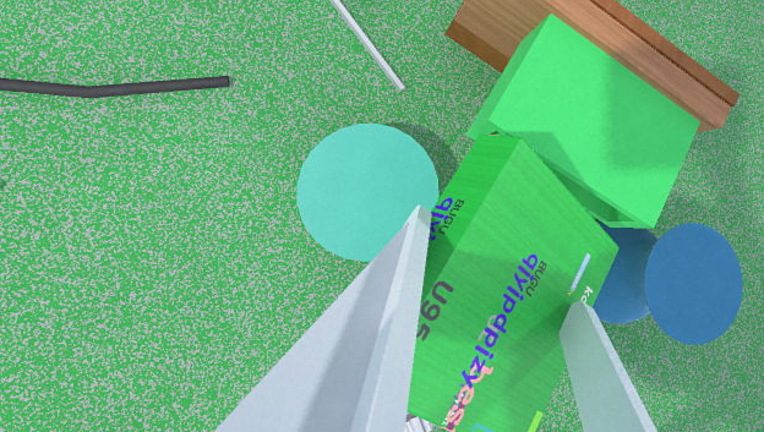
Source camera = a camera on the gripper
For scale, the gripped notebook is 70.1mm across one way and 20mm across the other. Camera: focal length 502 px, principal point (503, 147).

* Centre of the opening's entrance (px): (556, 179)
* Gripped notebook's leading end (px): (555, 193)
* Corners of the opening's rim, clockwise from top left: (480, 139), (496, 130), (635, 221), (606, 221)
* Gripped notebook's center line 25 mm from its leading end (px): (523, 253)
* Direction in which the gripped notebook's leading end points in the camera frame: [0.48, -0.80, 0.36]
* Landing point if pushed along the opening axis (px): (575, 155)
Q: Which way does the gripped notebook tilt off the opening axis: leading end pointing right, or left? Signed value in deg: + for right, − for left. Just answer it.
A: 1
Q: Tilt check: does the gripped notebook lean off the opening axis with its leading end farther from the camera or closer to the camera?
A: Farther
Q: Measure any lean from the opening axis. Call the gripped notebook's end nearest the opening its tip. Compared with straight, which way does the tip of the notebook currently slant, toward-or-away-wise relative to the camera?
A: Away from the camera
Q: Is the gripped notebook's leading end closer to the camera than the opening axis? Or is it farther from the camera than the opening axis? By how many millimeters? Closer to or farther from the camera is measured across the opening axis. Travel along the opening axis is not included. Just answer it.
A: 41.0 mm closer
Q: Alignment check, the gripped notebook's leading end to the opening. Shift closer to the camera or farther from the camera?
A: Farther
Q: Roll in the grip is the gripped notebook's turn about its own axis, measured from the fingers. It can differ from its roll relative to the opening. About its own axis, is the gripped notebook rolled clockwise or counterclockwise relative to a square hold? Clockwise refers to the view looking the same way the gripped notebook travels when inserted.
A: Clockwise
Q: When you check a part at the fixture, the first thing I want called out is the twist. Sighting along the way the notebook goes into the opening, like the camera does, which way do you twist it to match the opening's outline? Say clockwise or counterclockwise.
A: counterclockwise
